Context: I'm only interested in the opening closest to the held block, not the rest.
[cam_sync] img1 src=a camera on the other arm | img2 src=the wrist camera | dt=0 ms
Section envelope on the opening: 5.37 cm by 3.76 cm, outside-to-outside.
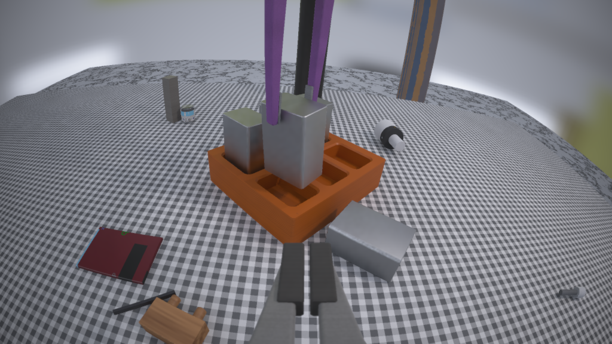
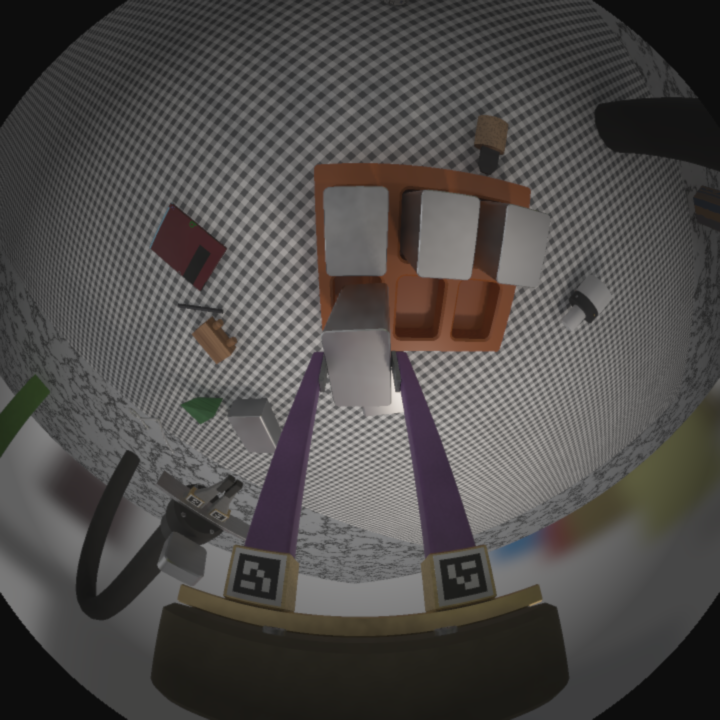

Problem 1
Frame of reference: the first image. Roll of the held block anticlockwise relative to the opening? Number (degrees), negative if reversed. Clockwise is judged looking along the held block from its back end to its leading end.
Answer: 5.3
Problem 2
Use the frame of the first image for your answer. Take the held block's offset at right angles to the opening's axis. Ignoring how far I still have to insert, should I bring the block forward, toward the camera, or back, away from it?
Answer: I should bring it forward.
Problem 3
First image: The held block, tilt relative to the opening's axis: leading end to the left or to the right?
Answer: right
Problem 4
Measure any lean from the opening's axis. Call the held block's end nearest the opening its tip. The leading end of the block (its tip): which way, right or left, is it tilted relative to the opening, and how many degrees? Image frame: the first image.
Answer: Right, 3.4°
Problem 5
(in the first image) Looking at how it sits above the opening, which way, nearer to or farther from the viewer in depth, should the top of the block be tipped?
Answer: Away from the viewer
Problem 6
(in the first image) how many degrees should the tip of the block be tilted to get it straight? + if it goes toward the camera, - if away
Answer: +3.6°
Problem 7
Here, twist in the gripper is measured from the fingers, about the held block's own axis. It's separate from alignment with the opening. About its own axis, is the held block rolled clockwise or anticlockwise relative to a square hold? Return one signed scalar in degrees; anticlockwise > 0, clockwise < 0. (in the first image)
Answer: 5.3
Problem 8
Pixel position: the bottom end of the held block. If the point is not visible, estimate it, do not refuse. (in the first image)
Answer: (292, 171)
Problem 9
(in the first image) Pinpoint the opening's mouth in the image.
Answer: (287, 185)
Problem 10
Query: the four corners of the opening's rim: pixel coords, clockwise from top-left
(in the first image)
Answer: (255, 179), (282, 167), (320, 190), (292, 207)
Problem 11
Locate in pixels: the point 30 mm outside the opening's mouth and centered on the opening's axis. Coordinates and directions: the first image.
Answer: (288, 158)
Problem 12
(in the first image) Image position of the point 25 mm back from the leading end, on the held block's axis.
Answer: (293, 149)
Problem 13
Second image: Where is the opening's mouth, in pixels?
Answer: (357, 308)
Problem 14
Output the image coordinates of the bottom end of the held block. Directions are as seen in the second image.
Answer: (367, 315)
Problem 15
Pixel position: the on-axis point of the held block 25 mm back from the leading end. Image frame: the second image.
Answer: (365, 330)
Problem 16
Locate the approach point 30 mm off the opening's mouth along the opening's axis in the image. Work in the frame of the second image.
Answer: (357, 326)
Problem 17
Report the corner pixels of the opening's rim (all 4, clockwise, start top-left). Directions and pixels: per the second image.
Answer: (331, 276), (382, 276), (380, 338), (334, 338)
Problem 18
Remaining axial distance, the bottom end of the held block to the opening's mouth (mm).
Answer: 12.9 mm
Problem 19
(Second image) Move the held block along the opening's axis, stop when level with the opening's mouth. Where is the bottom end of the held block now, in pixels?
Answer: (366, 308)
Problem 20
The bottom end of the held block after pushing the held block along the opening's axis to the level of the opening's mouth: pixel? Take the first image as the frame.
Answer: (292, 182)
